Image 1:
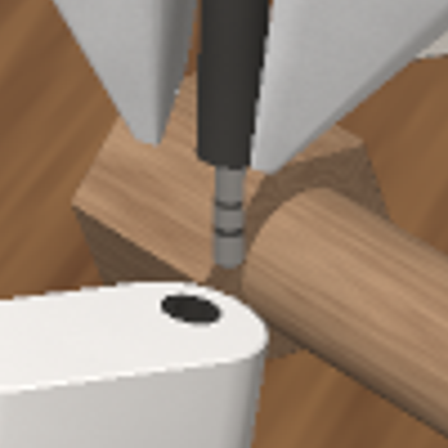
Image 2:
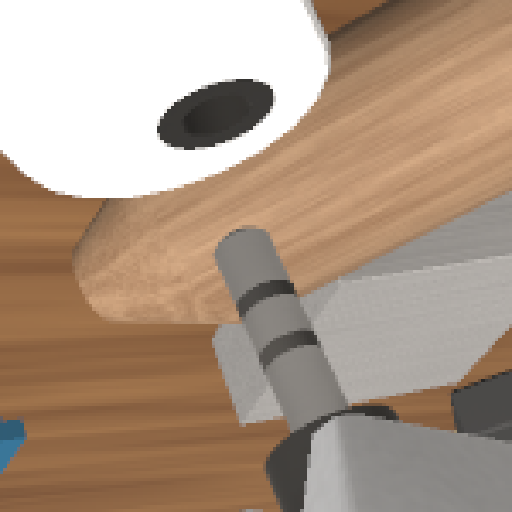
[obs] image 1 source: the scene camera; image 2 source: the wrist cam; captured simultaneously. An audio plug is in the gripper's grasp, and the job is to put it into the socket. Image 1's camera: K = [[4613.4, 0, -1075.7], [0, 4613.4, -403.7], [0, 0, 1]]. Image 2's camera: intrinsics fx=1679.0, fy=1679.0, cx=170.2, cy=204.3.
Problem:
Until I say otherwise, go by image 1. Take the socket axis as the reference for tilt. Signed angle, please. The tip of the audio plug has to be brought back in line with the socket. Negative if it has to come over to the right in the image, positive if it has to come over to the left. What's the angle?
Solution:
6°
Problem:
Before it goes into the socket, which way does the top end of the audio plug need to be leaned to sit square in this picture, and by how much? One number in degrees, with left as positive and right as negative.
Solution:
-6°
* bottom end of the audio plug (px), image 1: (227, 263)
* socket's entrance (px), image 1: (191, 309)
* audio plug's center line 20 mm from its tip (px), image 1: (231, 108)
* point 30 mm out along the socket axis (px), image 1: (226, 82)
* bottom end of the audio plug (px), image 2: (238, 239)
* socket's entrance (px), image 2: (216, 114)
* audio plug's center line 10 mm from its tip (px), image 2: (303, 382)
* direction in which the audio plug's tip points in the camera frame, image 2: [-0.34, -0.78, 0.52]
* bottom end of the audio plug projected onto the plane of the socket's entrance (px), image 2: (204, 144)
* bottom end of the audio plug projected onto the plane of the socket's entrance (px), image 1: (219, 313)
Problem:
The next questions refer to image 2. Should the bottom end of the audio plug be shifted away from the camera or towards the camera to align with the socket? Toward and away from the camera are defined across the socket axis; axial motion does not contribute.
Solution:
towards
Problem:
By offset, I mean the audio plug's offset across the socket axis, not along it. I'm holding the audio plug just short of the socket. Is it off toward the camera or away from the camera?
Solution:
It's off away from the camera.
